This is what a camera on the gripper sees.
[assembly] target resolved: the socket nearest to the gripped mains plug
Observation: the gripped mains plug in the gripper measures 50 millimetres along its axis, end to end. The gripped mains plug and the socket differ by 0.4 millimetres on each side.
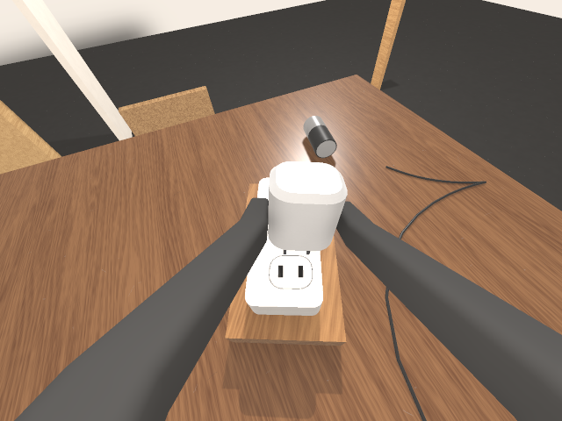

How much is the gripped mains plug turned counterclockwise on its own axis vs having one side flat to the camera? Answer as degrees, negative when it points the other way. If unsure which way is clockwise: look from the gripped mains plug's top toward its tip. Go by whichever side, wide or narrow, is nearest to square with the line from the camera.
11

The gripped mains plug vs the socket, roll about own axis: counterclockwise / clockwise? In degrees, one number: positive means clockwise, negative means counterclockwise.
-2

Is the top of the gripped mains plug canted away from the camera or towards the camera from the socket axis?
away

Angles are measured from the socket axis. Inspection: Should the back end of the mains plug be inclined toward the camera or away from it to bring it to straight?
The back end should be inclined 10° toward the camera.

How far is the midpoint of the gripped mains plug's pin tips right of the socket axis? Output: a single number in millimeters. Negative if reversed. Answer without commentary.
4

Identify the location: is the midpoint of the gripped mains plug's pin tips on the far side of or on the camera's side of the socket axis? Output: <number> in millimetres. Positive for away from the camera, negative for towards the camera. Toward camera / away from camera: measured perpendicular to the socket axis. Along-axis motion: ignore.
3

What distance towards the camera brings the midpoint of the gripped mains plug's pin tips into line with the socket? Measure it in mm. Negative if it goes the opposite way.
3

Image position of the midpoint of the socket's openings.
(290, 271)

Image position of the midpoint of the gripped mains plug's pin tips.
(296, 250)

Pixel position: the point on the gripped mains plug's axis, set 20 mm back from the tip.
(300, 226)

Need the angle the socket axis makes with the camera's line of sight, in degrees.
21

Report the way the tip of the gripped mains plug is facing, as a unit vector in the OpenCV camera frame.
[-0.05, 0.72, 0.69]

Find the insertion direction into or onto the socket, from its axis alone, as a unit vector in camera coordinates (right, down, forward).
[0.06, 0.59, 0.81]

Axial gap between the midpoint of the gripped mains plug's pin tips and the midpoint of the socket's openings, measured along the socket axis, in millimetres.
25 mm

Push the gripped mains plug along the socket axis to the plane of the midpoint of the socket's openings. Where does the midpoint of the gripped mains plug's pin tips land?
(296, 267)
